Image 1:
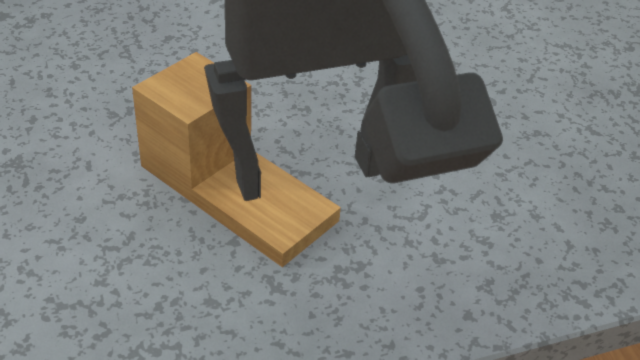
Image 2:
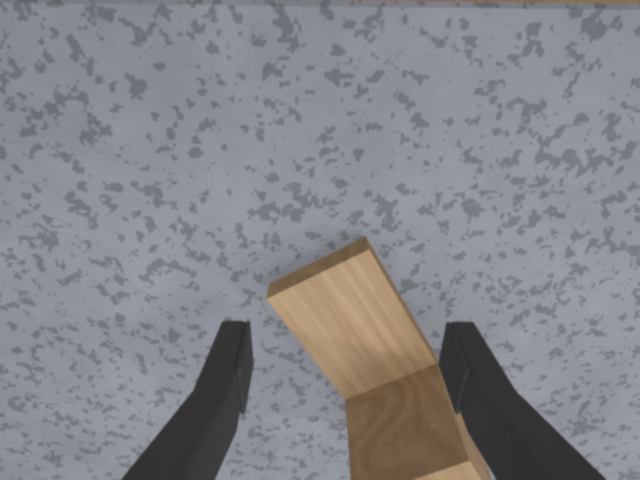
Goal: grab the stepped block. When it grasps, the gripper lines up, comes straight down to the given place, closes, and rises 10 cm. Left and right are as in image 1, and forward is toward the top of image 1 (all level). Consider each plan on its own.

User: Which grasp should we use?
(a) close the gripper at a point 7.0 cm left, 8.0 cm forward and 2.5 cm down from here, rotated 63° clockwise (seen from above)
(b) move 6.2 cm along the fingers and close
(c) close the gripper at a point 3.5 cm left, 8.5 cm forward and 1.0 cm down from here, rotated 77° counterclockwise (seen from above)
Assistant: (a)

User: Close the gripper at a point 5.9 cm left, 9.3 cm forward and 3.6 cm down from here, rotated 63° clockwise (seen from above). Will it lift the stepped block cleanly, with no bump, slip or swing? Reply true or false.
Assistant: true

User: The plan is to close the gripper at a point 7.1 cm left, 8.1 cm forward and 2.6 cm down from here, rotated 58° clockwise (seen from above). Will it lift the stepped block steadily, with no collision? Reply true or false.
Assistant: true

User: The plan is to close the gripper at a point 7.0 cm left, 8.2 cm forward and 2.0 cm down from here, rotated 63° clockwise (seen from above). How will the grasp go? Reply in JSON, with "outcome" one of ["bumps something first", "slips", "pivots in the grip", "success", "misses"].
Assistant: {"outcome": "success"}

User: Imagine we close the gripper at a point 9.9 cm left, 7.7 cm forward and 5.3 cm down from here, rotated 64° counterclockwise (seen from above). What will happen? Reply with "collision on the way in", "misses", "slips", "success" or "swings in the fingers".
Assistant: slips

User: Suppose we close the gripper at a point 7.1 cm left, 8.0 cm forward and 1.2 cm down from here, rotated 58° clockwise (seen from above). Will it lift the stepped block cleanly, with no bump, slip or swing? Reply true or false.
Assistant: true

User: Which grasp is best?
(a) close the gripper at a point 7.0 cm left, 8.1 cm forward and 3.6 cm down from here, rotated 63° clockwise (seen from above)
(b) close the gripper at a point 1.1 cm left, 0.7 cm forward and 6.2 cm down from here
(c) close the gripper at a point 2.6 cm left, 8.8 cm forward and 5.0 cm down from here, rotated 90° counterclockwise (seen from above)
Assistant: (a)

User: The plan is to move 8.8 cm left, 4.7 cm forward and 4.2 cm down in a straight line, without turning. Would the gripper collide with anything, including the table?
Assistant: Yes
